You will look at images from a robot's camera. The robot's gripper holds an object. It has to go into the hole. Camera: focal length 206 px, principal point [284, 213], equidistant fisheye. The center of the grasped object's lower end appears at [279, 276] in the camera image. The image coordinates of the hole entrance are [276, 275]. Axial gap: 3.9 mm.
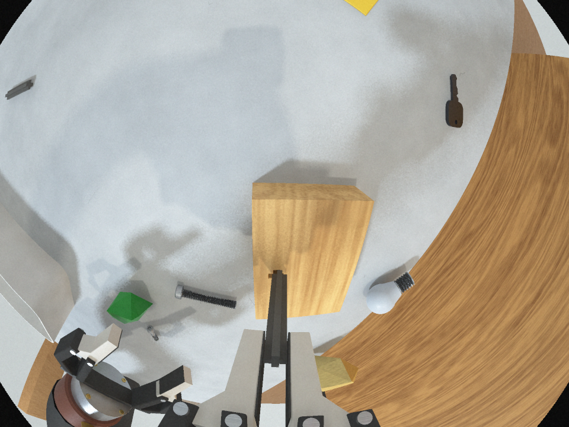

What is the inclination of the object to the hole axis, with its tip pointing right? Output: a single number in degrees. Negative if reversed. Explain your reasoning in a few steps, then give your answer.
Tip at [279, 276]
50 mm back along its center line: [276, 343]
If it were straight, that would be at [292, 350]
The difference has a component of 15.0 px left
At about 2.37 px/mm, that's 15.0 / 2.37 = 6.3 mm
Its rear end leans asin(6.3 / 50) = 7° that way, so its tip points right
Answer: +7
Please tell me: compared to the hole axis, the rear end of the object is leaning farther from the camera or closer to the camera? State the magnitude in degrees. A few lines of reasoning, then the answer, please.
If it were straight, the object would be seen about 44° from end-on
It's seen about 36° from end-on
Its rear end leans 44 - 36 = 8° closer to the camera, so its tip points farther from the camera
Answer: closer, 8°
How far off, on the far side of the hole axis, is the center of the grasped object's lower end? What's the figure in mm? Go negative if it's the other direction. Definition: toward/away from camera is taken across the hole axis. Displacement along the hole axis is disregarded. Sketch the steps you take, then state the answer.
Tip at [279, 276], hole at [276, 275]
Gap along the axis ≈ 3.9 mm
Pushed straight in, it lands at [278, 271]
Its miss has a component of 3.7 px closer to the camera
Scale that way ≈ 1.16 px/mm
Offset = 3.7 / 1.16 = 3.2 mm
Answer: -3.2
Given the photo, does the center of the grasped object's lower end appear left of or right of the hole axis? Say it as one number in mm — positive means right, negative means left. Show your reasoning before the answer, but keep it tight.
Tip at [279, 276], hole at [276, 275]
Gap along the axis ≈ 3.9 mm
Pushed straight in, it lands at [278, 271]
Its miss has a component of 3.4 px right
Scale that way ≈ 1.61 px/mm
Offset = 3.4 / 1.61 = 2.1 mm
Answer: +2.1
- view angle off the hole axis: 44°
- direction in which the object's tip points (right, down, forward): [0.01, -0.31, 0.95]
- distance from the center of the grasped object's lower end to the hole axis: 3.8 mm
